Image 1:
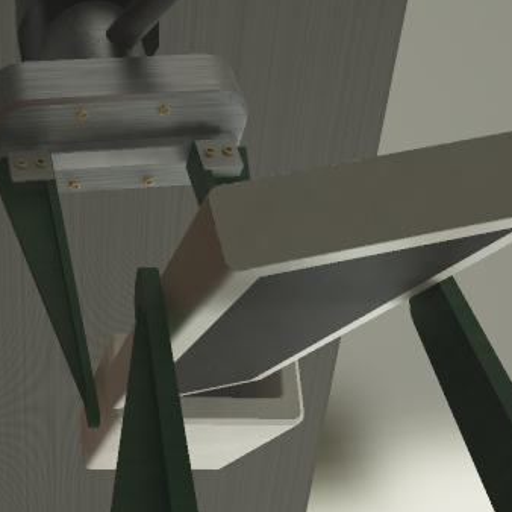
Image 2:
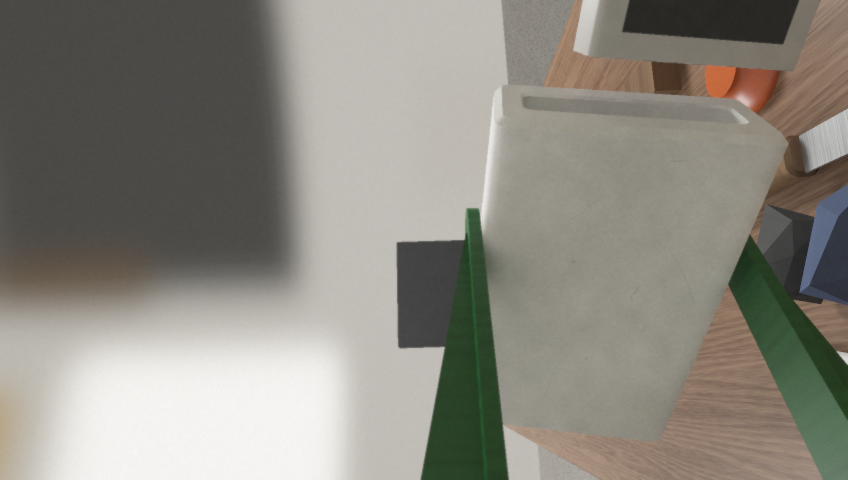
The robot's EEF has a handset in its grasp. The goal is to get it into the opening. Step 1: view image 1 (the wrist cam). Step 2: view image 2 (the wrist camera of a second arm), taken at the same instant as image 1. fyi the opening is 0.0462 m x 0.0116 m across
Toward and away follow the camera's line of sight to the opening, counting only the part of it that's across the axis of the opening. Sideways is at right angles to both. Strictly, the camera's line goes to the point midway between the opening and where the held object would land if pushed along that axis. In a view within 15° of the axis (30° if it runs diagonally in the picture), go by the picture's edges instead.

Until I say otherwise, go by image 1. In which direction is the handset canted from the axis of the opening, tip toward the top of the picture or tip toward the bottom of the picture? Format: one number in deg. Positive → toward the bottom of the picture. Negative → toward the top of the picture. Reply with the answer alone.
-6
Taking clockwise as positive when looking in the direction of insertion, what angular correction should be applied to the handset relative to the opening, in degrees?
12°
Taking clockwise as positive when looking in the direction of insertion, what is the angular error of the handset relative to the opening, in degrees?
-12°
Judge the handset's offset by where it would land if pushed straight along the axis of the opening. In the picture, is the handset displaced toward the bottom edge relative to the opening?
Yes
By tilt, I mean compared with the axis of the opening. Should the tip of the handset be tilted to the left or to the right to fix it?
The tip should be tilted to the left.
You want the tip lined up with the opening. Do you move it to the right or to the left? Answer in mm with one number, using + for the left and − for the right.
-9.1
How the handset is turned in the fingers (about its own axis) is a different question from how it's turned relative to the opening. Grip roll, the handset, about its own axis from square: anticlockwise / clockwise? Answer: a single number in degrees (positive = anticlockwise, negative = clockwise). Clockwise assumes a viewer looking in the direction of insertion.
12
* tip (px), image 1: (184, 375)
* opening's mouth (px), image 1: (206, 378)
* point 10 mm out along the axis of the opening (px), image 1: (214, 369)
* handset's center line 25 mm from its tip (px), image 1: (202, 360)
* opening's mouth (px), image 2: (628, 107)
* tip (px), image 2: (681, 60)
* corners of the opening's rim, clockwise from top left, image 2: (522, 93), (727, 106), (748, 123), (525, 108)
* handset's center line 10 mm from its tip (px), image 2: (696, 9)
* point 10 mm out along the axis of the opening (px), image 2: (640, 60)
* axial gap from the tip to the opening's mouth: 10.1 mm
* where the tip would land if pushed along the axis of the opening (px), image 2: (668, 107)
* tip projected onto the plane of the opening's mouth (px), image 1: (176, 384)
